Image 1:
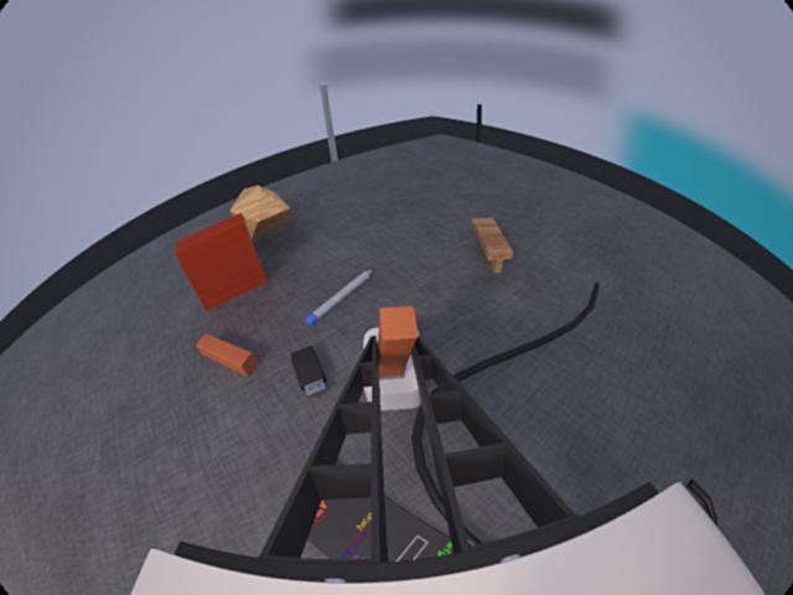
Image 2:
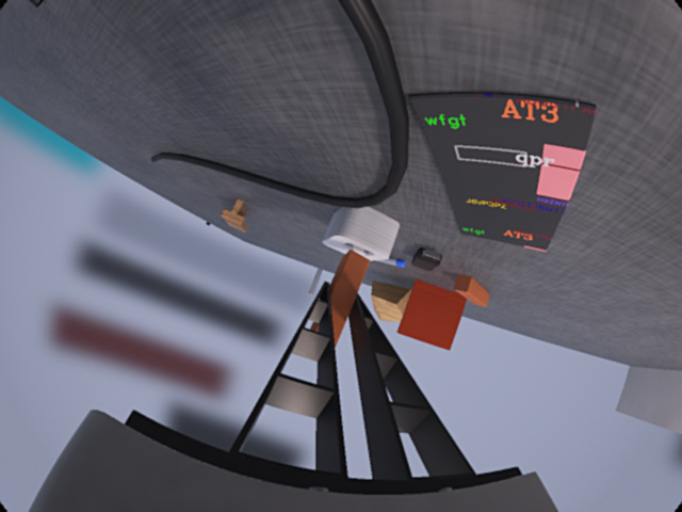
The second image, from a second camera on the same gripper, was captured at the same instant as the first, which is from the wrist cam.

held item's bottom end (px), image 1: [389, 364]
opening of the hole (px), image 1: [390, 365]
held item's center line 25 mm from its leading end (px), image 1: [392, 350]
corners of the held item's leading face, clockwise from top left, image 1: [376, 353], [400, 351], [403, 375], [378, 377]
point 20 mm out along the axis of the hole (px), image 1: [388, 346]
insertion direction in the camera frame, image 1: [0.07, 0.73, 0.68]
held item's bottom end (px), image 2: [356, 258]
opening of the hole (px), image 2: [357, 249]
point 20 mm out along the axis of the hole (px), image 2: [347, 277]
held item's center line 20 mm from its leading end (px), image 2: [345, 284]
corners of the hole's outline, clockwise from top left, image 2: [342, 245], [350, 243], [373, 254], [364, 255]
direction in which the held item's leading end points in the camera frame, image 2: [0.37, -0.80, 0.47]
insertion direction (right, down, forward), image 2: [0.35, -0.92, 0.15]
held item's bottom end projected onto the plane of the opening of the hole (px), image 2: [359, 249]
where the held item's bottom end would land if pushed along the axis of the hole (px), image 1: [390, 370]

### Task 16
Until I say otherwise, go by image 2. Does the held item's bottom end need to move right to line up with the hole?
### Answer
no

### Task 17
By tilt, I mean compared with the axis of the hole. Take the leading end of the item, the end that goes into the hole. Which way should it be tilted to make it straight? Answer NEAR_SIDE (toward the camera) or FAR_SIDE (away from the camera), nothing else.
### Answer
NEAR_SIDE

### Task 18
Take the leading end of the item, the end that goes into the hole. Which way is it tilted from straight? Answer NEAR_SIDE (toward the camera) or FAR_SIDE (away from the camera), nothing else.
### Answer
FAR_SIDE

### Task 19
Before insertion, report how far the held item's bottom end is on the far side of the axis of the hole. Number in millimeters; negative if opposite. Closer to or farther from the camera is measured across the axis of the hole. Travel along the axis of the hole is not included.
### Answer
-3.3

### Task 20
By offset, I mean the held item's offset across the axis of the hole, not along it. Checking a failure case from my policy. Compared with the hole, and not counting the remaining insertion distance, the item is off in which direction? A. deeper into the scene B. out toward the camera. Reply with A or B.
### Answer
B

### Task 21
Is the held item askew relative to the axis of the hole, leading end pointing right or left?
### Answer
right

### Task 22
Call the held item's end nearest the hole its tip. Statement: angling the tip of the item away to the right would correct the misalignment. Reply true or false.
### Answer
false

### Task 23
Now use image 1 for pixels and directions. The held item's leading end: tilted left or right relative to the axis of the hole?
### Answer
left

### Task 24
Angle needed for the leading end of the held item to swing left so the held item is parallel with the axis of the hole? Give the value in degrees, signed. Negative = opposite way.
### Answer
-6
